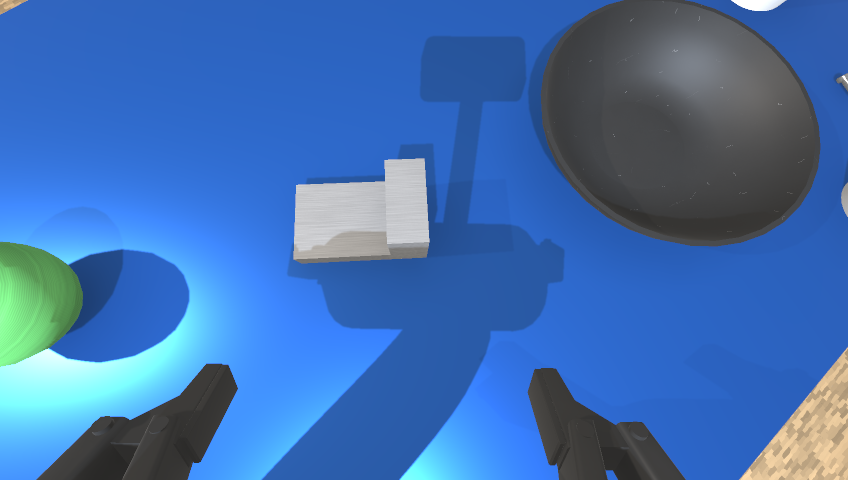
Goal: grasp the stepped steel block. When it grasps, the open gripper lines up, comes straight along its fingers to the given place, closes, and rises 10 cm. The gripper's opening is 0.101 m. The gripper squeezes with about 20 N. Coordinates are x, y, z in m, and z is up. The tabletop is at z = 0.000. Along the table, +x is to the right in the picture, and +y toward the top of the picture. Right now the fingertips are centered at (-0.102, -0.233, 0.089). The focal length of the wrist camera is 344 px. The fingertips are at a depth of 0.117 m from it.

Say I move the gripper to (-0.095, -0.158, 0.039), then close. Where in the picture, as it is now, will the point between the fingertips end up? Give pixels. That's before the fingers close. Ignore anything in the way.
(408, 213)

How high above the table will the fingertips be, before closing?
0.039 m

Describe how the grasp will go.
It's held firmly, and lifts cleanly.

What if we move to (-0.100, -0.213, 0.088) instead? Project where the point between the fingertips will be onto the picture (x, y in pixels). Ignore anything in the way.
(391, 318)
